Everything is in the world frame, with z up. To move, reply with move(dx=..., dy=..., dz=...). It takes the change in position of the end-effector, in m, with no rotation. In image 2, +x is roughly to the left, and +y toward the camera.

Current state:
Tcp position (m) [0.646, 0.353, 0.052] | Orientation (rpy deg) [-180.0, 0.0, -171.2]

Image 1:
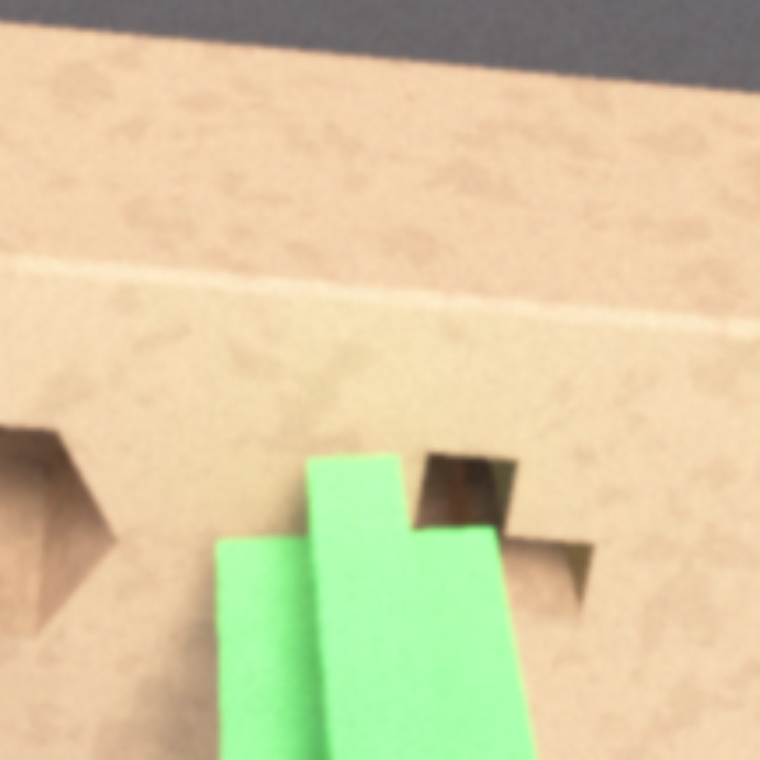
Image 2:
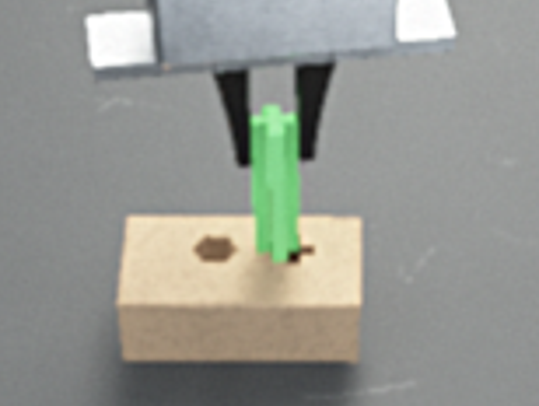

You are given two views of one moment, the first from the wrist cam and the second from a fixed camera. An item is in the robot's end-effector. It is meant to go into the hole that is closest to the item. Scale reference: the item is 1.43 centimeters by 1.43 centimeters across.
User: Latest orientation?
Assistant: [-180.0, 0.0, -171.2]

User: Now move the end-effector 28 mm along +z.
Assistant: move(dx=0.000, dy=0.000, dz=0.028)
